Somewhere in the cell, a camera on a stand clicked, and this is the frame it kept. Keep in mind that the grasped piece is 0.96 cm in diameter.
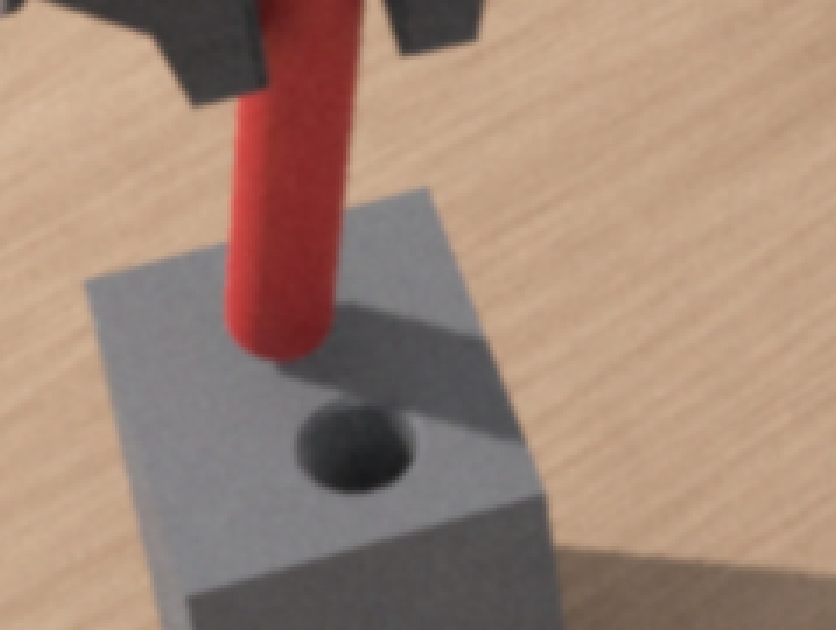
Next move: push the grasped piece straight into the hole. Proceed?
No. Tilt the grasped piece's back end 6.2° left and 18.3° to the far side, pivoting on its lower end. Move the grasped piece 5 mm right and 14 mm to the near side. Then push it straight in.
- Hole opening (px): (360, 443)
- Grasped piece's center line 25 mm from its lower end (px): (288, 193)
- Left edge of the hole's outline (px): (303, 454)
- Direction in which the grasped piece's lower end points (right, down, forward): [-0.15, 0.43, 0.89]
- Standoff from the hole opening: 3 mm
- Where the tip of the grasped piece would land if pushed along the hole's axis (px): (283, 334)
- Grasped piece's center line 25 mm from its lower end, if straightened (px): (243, 122)
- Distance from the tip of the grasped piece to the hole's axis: 15 mm
